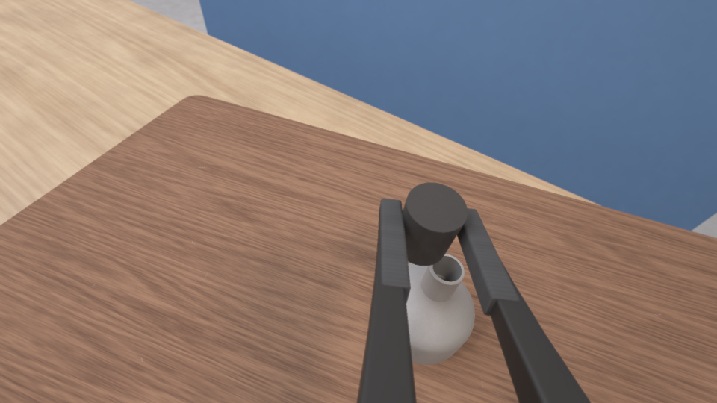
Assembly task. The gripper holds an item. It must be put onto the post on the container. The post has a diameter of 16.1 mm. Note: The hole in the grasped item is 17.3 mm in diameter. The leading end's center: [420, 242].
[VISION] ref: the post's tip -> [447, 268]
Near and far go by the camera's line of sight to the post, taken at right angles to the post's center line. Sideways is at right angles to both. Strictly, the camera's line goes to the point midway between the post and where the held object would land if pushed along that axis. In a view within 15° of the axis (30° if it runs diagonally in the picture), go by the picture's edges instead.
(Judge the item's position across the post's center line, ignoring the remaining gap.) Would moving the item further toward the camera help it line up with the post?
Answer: No

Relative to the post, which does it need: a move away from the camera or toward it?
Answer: away

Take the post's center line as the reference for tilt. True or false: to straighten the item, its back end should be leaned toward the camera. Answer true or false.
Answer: false

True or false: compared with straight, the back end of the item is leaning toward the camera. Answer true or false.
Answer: true

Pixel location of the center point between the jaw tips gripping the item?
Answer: [427, 211]

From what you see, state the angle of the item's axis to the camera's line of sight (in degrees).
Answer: 33°

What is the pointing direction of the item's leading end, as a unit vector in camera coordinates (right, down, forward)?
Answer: [-0.08, 0.60, 0.80]

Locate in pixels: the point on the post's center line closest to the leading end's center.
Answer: [463, 239]

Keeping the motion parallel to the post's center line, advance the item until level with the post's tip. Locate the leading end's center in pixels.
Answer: [409, 271]

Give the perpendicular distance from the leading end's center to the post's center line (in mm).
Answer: 18 mm
